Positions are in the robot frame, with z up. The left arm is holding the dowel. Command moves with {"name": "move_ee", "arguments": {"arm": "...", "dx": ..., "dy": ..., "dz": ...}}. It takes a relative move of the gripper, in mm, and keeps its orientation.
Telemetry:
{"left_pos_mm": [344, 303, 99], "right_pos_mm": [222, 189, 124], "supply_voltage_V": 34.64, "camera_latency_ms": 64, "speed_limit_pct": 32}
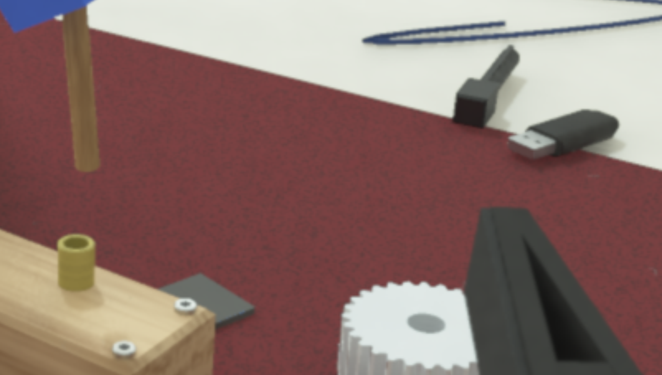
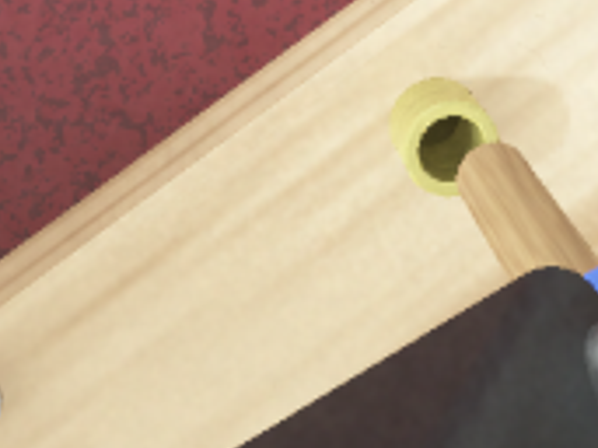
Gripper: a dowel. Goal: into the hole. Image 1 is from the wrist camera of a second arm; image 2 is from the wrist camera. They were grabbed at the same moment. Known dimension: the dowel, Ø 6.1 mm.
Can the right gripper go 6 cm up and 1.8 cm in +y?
{"name": "move_ee", "arguments": {"arm": "right", "dx": 0, "dy": 18, "dz": 60}}
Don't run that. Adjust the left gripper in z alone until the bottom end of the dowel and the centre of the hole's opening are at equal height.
{"name": "move_ee", "arguments": {"arm": "left", "dx": 0, "dy": 0, "dz": -21}}
